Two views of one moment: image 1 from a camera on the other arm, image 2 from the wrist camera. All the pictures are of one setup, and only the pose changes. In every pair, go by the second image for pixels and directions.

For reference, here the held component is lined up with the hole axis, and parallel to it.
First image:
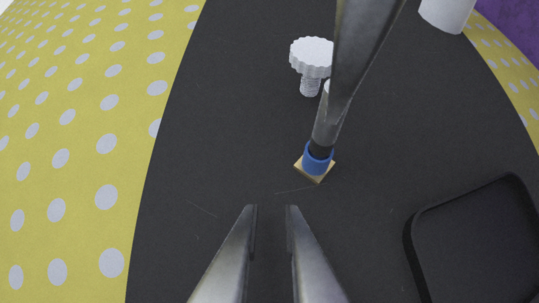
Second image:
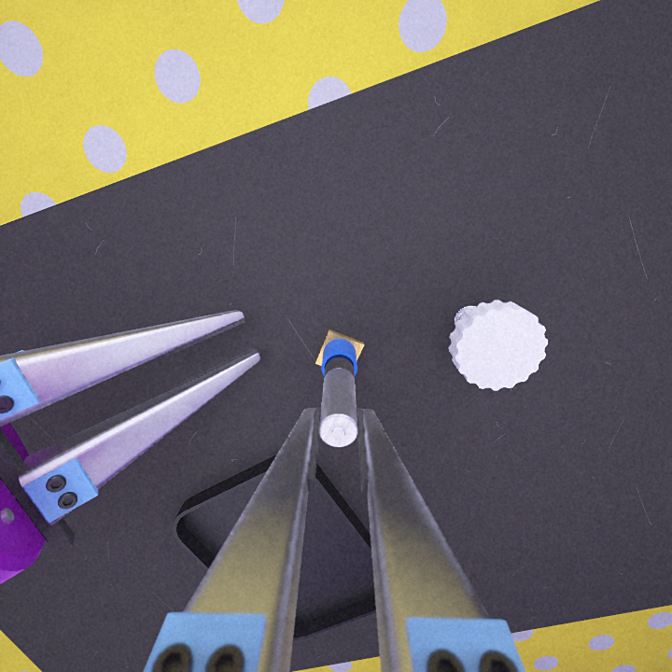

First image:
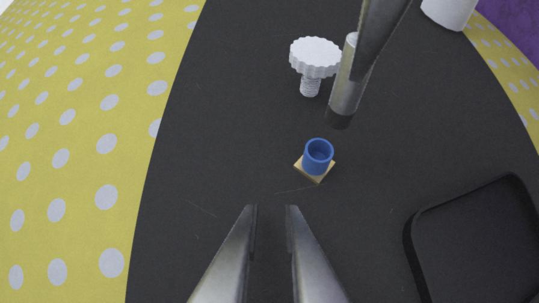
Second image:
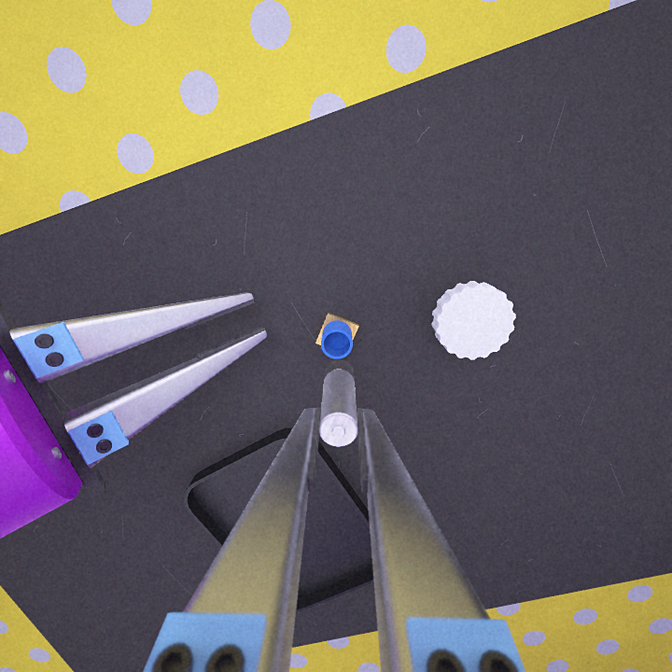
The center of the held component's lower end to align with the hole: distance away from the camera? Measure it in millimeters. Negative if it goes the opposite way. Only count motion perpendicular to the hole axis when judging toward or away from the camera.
-4.1
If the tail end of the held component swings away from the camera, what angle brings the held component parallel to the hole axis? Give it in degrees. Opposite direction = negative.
0
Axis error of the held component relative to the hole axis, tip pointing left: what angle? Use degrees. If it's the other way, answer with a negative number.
0
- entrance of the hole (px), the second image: (336, 344)
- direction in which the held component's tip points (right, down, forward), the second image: [0.01, -0.33, 0.94]
